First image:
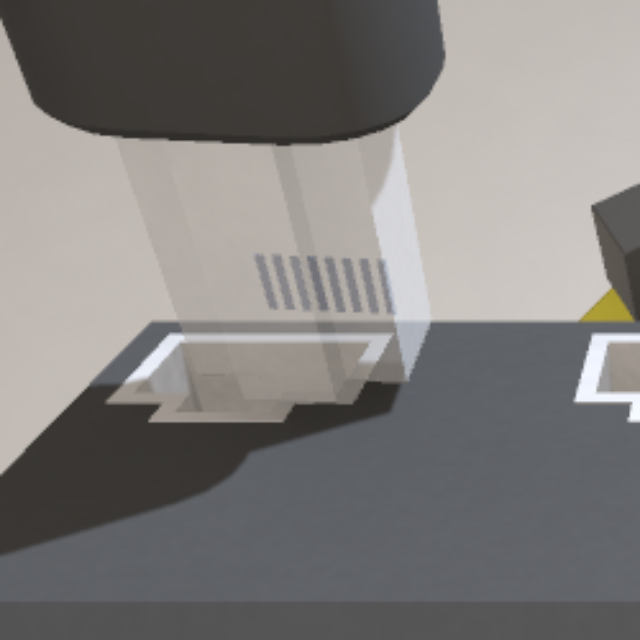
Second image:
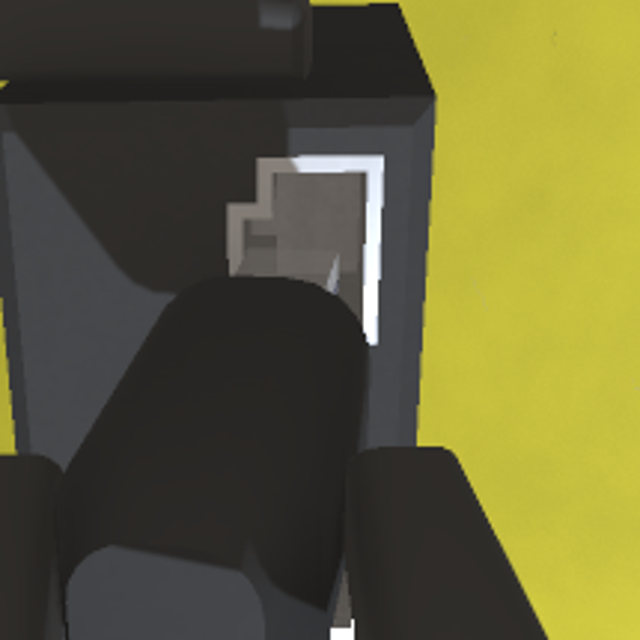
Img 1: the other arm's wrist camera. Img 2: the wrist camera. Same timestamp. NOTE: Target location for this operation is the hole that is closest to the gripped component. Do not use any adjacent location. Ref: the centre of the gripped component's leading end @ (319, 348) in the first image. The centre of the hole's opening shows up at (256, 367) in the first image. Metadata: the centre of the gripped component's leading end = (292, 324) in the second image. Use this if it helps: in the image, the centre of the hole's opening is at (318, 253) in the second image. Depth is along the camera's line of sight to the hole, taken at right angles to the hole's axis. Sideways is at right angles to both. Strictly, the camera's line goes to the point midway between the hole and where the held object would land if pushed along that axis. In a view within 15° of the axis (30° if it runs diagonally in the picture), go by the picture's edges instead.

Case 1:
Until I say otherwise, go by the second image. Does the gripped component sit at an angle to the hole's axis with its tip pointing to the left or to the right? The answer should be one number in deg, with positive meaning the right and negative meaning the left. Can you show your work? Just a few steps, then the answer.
Tip at (292, 324)
30 mm back along its center line: (219, 514)
If it were straight, that would be at (283, 495)
The difference has a component of 64.0 px to the left
At about 17.58 px/mm, that's 64.0 / 17.58 = 3.6 mm
Its back end leans asin(3.6 / 30) = 7° that way, so its tip points to the right
Final answer: 7
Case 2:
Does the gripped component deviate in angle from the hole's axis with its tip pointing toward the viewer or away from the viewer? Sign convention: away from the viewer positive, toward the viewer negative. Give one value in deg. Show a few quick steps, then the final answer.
Tip at (292, 324)
30 mm back along its center line: (219, 514)
If it were straight, that would be at (283, 495)
The difference has a component of 21.9 px away from the viewer
At about 15.84 px/mm, that's 21.9 / 15.84 = 1.4 mm
Its back end leans asin(1.4 / 30) = 3° that way, so its tip points toward the viewer
Final answer: -3
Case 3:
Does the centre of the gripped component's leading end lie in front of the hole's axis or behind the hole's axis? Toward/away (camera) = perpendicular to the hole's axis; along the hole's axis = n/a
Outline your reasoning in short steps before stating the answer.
The second image: tip at (292, 324), hole at (318, 253)
The first image: tip at (319, 348), hole at (256, 367)
Let g be the gap along the axis, d the offset away from the second image's camera, and s the offset to the right in the second image
s ≈ -1.8 mm
In the second image it looks 5.1 mm out along the axis: 0.27 g + 0.96 d + 0.03 s = 5.1
In the first image it looks 0.4 mm out along the axis: 0.91 g - 0.18 d + 0.37 s = 0.4
Solving: g = 2.1 mm, d = 4.8 mm
Final answer: behind
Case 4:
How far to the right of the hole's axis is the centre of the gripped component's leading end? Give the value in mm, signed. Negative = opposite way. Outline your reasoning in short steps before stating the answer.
Tip at (292, 324), hole at (318, 253)
Gap along the axis ≈ 2.1 mm
Pushed straight in, it lands at (293, 315)
Its miss has a component of 23.7 px to the left
Scale that way ≈ 13.26 px/mm
Offset = 23.7 / 13.26 = 1.8 mm
Final answer: -1.8
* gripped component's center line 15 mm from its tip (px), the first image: (251, 84)
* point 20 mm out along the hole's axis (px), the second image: (318, 342)
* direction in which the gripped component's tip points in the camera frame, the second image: [0.21, -0.53, 0.82]
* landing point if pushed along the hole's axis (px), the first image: (327, 381)
